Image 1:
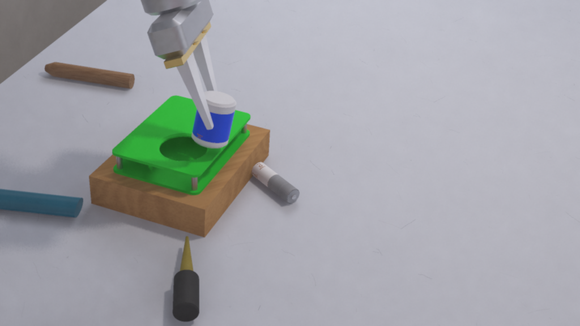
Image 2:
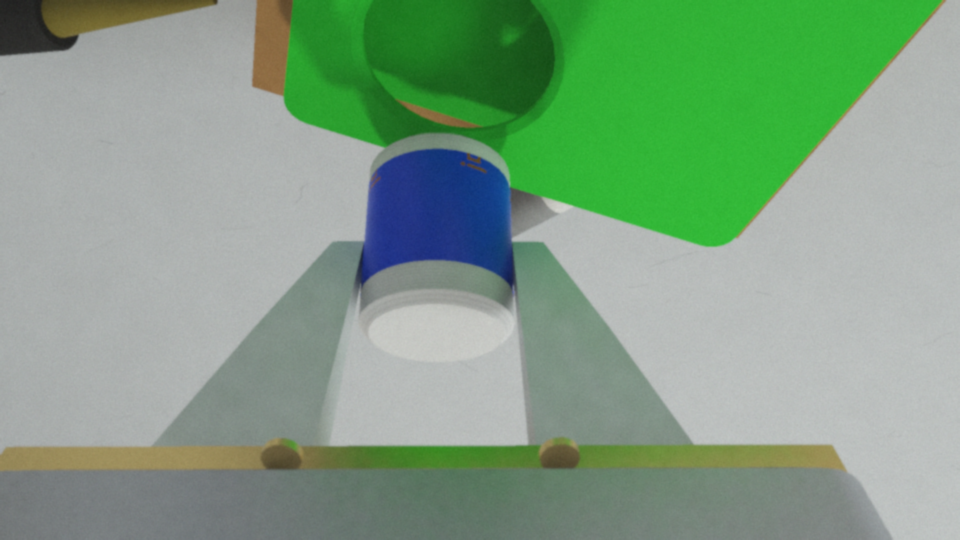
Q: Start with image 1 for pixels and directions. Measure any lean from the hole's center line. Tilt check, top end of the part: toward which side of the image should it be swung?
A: Left
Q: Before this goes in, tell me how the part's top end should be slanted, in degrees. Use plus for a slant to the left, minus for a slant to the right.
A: +10°
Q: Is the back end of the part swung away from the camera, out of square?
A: Yes
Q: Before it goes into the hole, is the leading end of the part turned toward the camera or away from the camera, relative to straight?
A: toward
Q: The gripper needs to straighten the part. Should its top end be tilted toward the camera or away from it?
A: toward
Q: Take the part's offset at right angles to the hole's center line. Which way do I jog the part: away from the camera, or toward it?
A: away
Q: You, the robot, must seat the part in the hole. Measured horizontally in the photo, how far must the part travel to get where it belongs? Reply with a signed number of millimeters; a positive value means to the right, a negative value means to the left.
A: -21 mm
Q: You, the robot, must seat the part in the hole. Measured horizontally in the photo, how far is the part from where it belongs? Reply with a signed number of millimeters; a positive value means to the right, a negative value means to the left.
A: +21 mm
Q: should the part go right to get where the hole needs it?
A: no
